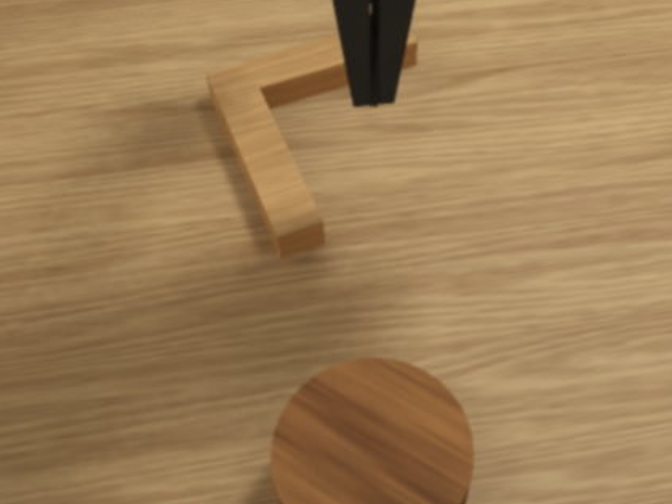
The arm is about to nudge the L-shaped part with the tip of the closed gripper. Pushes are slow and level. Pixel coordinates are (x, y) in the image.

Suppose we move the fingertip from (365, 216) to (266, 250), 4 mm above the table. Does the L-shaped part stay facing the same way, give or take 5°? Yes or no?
No
